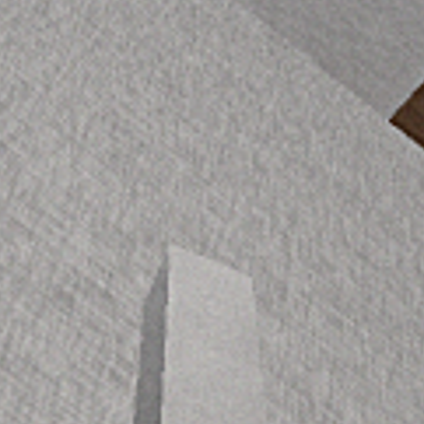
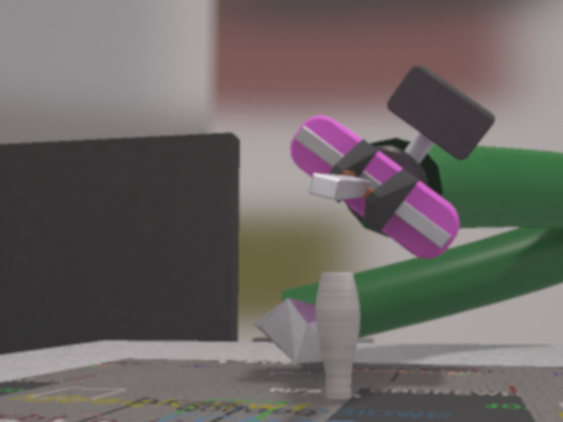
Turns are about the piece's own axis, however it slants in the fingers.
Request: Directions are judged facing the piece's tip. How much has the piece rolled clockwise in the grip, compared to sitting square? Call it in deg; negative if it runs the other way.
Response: -23
